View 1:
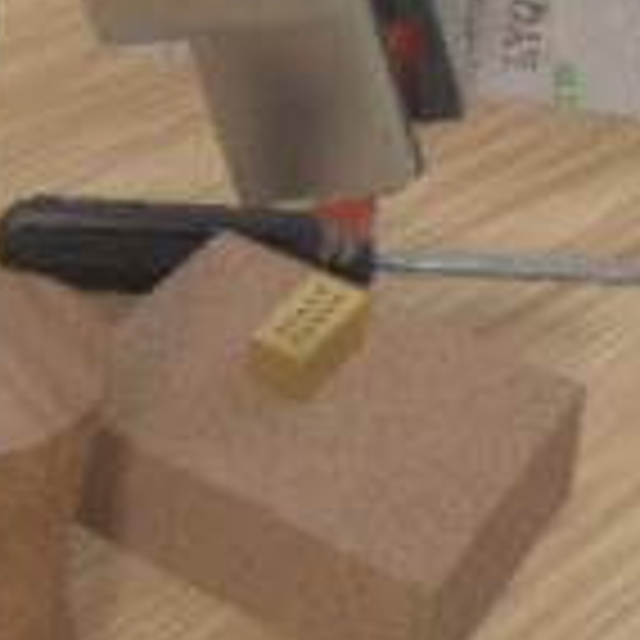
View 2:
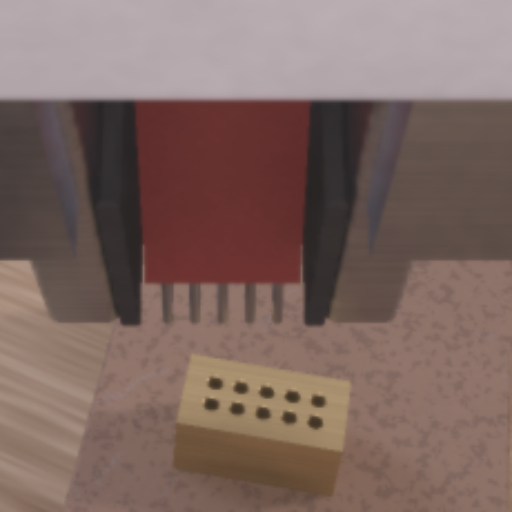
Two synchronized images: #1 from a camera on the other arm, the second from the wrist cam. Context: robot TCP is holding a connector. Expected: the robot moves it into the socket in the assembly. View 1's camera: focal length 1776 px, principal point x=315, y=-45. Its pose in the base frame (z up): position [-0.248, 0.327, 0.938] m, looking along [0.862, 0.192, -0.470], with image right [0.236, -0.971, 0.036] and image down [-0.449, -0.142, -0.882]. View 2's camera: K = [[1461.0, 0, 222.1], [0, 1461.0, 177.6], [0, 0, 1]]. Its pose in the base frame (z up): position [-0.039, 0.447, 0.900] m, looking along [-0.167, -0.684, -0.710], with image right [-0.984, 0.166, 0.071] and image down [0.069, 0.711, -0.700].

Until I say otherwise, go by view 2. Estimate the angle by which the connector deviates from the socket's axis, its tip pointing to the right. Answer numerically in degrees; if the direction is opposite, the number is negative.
4

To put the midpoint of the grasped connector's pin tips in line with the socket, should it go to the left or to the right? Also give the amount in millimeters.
5.2 mm right

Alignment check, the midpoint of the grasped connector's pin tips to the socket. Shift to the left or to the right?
Right

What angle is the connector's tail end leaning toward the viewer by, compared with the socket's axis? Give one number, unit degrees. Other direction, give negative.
0

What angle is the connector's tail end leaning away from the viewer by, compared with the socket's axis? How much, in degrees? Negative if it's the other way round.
0

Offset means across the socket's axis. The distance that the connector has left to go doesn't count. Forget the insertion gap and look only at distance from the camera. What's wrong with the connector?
Too far from the camera.

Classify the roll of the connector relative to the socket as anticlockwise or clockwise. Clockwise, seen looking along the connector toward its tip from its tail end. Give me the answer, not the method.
Anticlockwise

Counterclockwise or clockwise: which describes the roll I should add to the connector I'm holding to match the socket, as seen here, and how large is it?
Clockwise, 9°.
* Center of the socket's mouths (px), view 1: x=310, y=314
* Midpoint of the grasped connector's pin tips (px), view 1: x=349, y=241
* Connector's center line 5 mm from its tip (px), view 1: x=352, y=209
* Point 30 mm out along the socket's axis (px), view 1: x=318, y=124
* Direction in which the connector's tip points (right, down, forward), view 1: [-0.08, 0.91, 0.41]
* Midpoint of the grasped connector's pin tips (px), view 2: x=222, y=309
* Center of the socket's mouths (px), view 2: x=265, y=401
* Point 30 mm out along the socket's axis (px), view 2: x=298, y=185
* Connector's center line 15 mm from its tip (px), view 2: x=222, y=196
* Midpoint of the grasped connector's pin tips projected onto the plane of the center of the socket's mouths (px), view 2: x=215, y=372
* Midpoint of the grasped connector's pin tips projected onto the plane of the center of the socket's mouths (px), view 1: x=346, y=300

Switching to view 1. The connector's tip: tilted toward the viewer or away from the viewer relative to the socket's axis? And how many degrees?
4° toward
